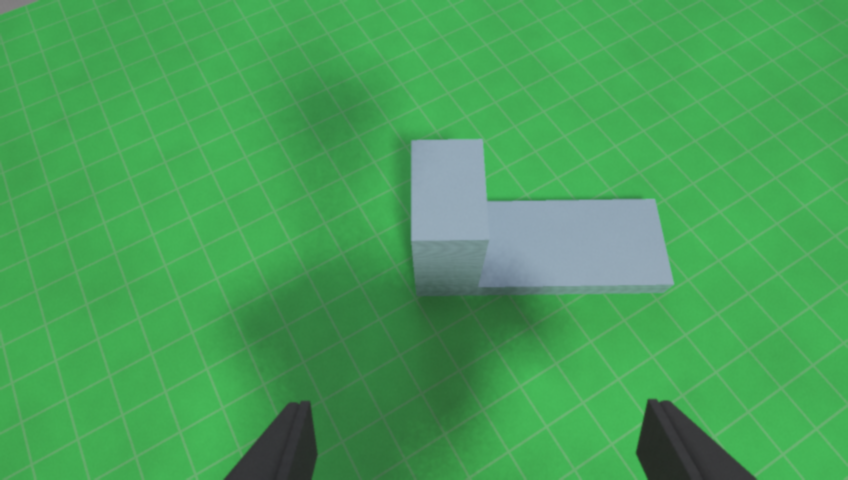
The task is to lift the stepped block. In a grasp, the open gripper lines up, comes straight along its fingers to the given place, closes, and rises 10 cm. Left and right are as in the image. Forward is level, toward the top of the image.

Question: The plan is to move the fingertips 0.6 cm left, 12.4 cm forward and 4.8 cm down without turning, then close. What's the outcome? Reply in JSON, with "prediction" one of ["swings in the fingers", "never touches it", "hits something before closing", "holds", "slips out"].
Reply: {"prediction": "never touches it"}

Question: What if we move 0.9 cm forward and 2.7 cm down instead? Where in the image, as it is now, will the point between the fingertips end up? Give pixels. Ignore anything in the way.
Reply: (468, 399)

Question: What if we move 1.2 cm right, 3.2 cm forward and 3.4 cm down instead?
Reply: (500, 326)

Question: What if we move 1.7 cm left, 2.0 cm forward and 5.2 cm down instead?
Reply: (413, 377)

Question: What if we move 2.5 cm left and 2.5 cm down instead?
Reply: (379, 434)

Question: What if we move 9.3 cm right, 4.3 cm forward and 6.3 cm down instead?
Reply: (708, 319)

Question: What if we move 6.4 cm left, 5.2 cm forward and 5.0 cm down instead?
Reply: (284, 286)

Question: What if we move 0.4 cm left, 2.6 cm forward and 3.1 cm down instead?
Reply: (452, 345)
